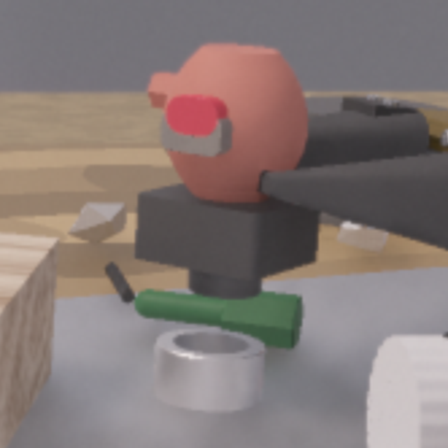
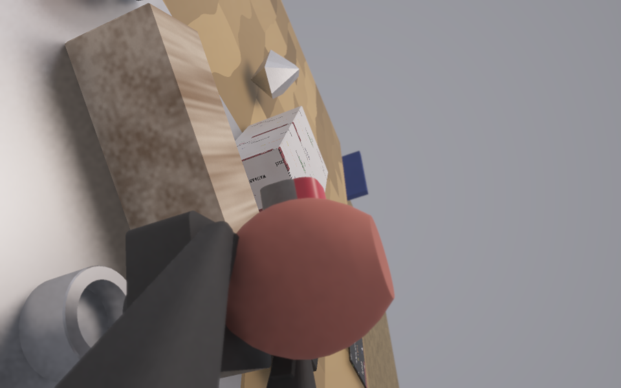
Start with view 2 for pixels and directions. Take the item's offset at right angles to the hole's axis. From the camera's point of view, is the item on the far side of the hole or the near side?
The near side
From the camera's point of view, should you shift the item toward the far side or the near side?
The far side
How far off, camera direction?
1.7 mm too close to the camera.
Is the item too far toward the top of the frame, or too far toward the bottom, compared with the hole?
Too far toward the bottom
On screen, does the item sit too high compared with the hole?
No
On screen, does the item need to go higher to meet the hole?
Yes
